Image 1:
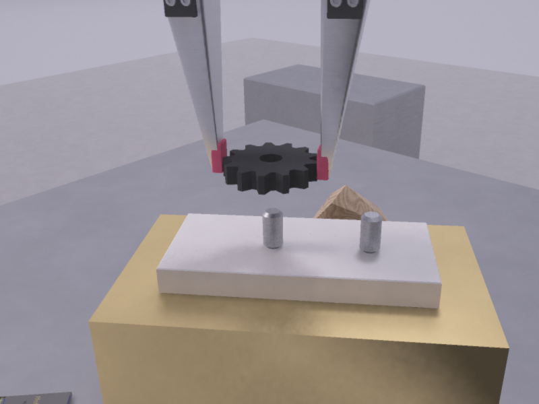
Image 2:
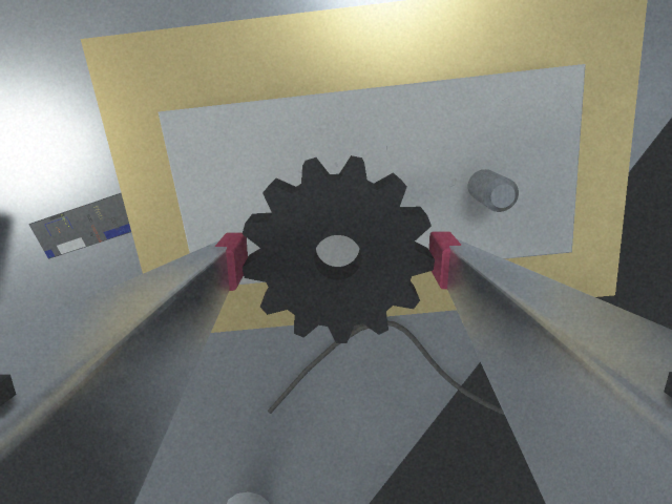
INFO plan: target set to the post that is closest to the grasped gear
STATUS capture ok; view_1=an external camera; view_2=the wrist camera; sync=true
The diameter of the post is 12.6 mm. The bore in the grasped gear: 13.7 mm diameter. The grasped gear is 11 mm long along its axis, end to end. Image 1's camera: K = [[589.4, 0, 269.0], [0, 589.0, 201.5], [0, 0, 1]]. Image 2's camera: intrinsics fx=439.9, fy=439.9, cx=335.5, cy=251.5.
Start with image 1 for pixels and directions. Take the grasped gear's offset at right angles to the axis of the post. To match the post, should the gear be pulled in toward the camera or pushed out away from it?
Pushed out
